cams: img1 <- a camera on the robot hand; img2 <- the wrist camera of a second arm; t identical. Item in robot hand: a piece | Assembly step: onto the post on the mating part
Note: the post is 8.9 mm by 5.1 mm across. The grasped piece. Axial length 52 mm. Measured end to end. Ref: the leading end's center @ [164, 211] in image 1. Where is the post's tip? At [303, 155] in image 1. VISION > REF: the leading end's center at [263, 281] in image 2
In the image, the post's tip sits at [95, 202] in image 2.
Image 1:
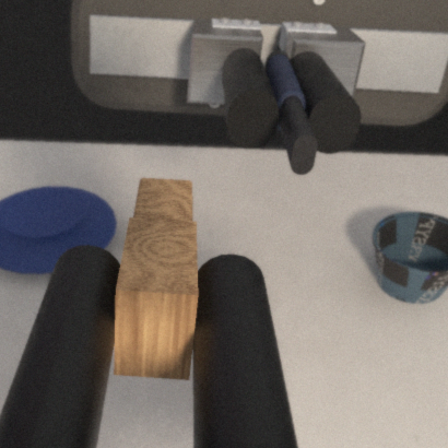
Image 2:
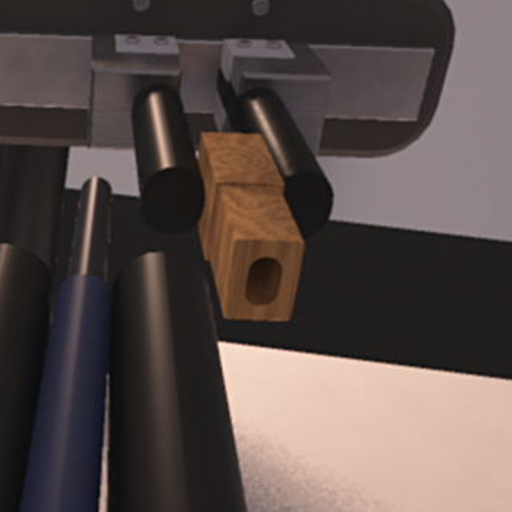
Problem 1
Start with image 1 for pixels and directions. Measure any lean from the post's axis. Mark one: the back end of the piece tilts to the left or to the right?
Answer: right
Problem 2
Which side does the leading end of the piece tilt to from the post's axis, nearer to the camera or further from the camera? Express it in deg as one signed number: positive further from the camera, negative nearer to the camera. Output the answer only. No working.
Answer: 0
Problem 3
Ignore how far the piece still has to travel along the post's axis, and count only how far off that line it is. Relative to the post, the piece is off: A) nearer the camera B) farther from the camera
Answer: B
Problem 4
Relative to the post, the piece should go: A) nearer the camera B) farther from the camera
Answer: A
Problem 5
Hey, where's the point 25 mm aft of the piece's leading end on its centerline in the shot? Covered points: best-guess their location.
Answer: [160, 261]
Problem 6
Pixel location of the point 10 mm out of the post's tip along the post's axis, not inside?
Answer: [308, 170]
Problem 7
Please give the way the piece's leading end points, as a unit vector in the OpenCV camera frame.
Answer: [0.07, -0.55, 0.83]
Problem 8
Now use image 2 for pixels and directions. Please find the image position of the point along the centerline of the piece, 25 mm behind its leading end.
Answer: [243, 221]
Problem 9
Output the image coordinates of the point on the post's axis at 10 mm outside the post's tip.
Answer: [98, 179]
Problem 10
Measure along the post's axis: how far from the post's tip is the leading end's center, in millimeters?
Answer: 3.2 mm
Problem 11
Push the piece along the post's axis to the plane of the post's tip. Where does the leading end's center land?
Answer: [265, 290]
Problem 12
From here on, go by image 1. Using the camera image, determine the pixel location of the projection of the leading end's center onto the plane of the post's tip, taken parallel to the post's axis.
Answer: [165, 205]
